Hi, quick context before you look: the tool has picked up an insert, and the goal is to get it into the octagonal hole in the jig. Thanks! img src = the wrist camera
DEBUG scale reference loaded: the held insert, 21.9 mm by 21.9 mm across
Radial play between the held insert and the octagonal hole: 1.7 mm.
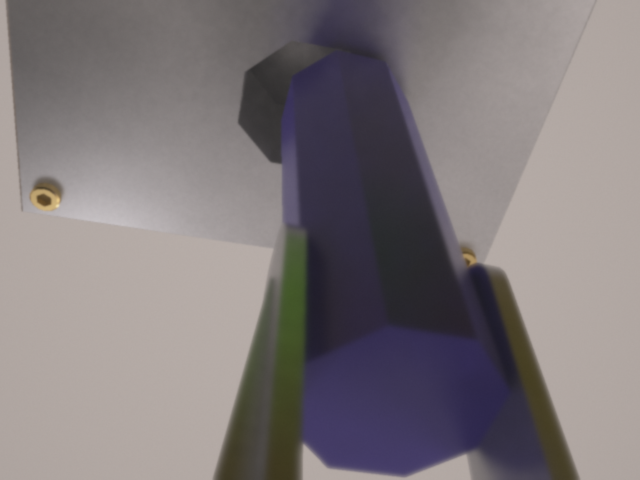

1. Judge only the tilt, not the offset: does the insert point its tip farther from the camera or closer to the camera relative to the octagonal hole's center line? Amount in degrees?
1° farther
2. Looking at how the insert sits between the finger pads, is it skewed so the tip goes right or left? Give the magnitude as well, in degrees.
2° left
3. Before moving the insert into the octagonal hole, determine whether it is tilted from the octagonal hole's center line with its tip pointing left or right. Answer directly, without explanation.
left
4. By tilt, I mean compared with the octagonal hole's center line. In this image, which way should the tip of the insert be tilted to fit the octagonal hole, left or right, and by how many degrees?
Right, 2 degrees
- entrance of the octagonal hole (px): (307, 109)
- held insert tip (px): (344, 111)
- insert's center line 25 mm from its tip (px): (357, 181)
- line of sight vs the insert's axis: 26°
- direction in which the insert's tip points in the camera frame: [-0.05, -0.59, 0.81]
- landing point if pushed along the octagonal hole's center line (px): (344, 106)
